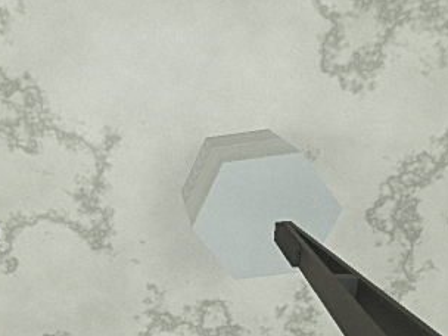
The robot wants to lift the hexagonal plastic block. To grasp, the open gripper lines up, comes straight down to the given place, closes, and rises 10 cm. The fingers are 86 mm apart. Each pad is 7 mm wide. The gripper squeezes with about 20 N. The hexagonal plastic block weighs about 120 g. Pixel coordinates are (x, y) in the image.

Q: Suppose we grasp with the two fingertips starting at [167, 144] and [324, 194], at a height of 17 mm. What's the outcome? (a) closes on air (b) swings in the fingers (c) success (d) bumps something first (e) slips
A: c
